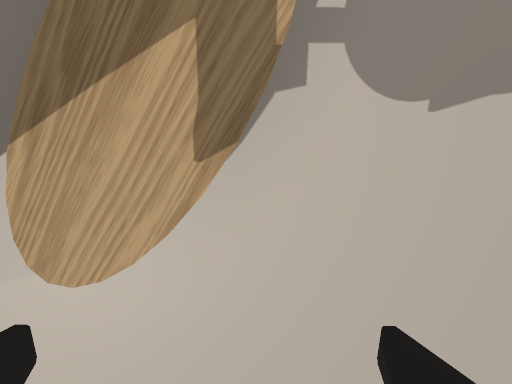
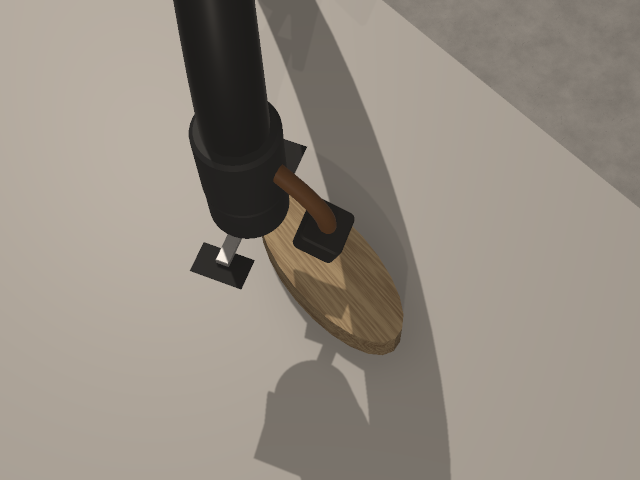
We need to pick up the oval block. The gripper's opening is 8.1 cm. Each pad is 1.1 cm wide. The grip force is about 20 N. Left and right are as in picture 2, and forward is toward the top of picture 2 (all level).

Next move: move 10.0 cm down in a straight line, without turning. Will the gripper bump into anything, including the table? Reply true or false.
true
